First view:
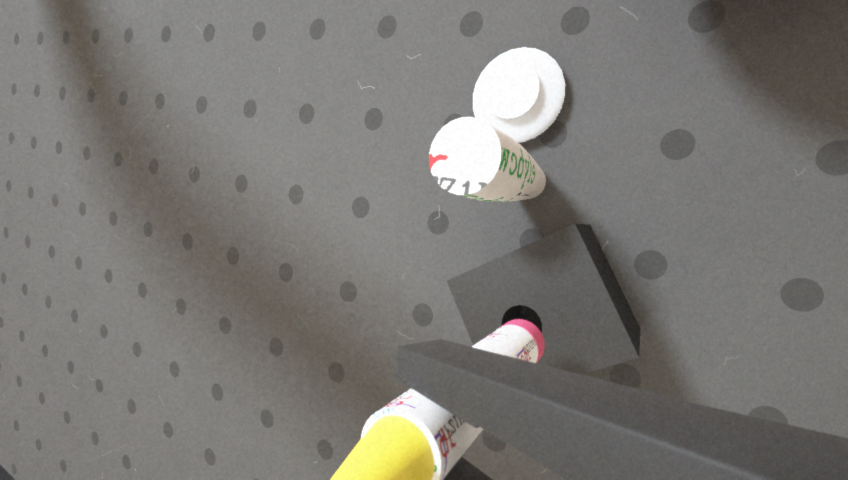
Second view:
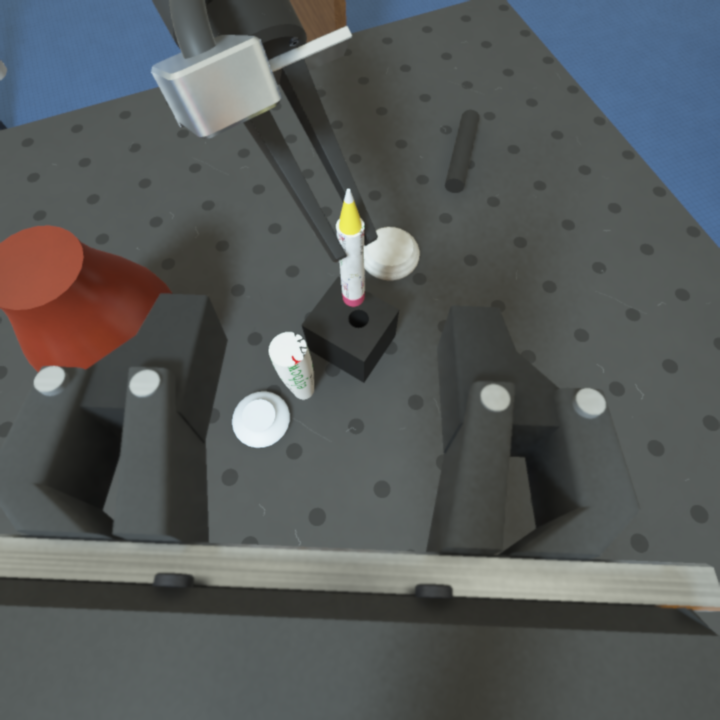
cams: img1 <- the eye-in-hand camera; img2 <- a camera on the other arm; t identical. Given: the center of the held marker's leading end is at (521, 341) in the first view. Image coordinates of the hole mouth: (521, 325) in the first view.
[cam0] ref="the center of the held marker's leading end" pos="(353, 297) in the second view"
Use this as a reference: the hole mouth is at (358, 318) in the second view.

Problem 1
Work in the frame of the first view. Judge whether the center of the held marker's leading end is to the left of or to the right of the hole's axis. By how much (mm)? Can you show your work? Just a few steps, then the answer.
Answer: Leading end at (521, 341), hole at (521, 325)
Gap along the axis ≈ 22.9 mm
Pushed straight in, it lands at (537, 327)
Its miss has a component of 16.1 px right
Scale that way ≈ 2.68 px/mm
Offset = 16.1 / 2.68 = 6.0 mm
Final answer: right, 6.0 mm

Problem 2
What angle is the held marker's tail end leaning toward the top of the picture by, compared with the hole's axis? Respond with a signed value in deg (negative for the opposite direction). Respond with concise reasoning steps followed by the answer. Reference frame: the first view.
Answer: Leading end at (521, 341)
50 mm back along its center line: (464, 394)
If it were straight, that would be at (463, 394)
The difference has a component of 0.0 px toward the bottom of the picture
At about 4.46 px/mm, that's 0.0 / 4.46 = 0.0 mm
Its tail end leans asin(0.0 / 50) = 0° that way
Final answer: 0

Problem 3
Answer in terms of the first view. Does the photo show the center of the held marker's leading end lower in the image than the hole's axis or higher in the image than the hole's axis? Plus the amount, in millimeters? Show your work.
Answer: Leading end at (521, 341), hole at (521, 325)
Gap along the axis ≈ 22.9 mm
Pushed straight in, it lands at (537, 327)
Its miss has a component of 0.1 px toward the bottom of the picture
Scale that way ≈ 2.64 px/mm
Offset = 0.1 / 2.64 = 0.0 mm
Final answer: 0.0 mm

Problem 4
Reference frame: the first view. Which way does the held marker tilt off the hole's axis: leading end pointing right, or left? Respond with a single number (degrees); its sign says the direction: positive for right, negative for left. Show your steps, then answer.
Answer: Leading end at (521, 341)
50 mm back along its center line: (464, 394)
If it were straight, that would be at (463, 394)
The difference has a component of 0.3 px right
At about 4.27 px/mm, that's 0.3 / 4.27 = 0.1 mm
Its tail end leans asin(0.1 / 50) = 0° that way
Final answer: 0
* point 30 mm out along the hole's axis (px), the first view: (497, 344)
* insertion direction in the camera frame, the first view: [0.46, -0.02, 0.89]
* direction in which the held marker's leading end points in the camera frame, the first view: [0.46, -0.02, 0.89]
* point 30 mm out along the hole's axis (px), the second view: (358, 299)
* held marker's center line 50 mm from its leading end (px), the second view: (351, 256)
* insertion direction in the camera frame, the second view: [0.01, 0.38, 0.92]
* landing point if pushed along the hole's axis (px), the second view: (354, 312)

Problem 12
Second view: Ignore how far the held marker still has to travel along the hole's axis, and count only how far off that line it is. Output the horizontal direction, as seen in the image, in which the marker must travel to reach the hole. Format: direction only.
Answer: right

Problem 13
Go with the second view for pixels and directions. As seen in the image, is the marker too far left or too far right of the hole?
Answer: Too far left
